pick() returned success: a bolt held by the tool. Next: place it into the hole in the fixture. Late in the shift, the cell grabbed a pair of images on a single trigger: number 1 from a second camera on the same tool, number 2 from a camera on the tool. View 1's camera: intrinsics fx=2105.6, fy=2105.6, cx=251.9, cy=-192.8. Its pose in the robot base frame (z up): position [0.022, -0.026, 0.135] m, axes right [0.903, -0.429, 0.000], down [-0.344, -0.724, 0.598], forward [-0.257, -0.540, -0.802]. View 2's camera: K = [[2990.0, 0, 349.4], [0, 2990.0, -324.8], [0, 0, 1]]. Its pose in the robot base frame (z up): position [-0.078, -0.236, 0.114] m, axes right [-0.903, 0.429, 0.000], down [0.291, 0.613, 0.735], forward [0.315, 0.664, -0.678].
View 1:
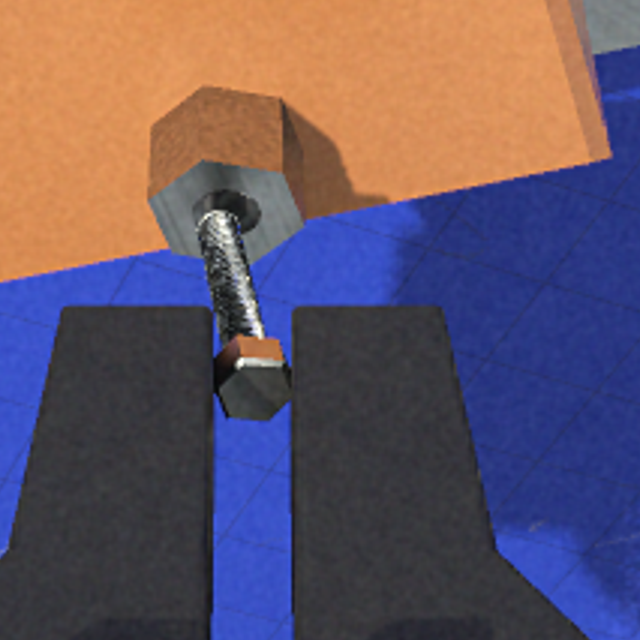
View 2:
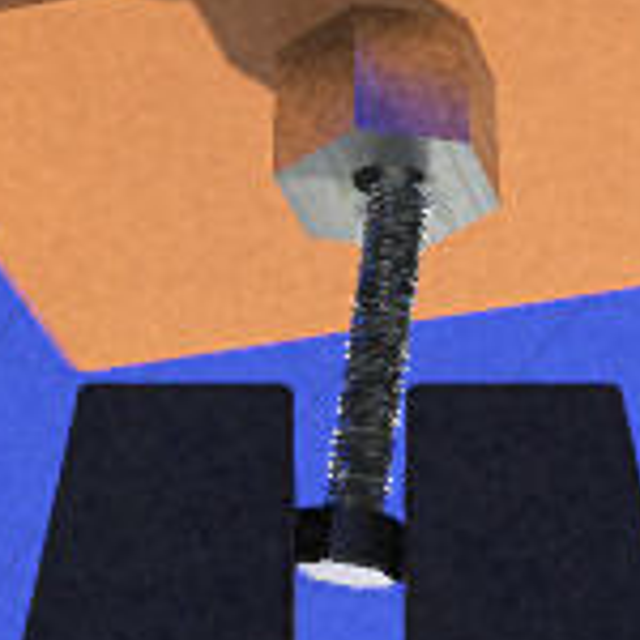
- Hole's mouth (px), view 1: (226, 213)
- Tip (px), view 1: (217, 227)
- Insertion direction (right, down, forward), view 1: [0.00, -0.60, 0.80]
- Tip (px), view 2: (400, 191)
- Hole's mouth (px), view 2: (387, 191)
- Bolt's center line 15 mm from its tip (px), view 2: (355, 506)
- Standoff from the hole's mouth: 1 mm
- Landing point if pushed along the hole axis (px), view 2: (400, 182)
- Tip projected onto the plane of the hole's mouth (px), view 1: (217, 221)
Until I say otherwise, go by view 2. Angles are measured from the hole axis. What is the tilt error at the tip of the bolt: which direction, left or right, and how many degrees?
Right, 9°
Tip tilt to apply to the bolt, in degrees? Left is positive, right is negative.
+9°
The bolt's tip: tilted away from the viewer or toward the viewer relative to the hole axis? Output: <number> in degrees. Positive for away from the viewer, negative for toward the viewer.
-14
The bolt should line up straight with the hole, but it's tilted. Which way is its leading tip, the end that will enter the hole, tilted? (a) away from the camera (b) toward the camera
b
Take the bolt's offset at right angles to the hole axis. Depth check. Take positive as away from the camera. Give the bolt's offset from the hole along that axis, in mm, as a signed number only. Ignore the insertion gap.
-1
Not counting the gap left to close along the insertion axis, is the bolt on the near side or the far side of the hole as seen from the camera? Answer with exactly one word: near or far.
near
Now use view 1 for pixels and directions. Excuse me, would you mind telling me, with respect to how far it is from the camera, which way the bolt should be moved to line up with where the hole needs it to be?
Nearer the camera
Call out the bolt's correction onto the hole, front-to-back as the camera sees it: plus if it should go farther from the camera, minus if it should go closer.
-1 mm
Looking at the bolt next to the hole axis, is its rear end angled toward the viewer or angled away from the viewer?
Toward
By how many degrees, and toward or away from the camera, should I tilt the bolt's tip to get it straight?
14 degrees, toward the camera.
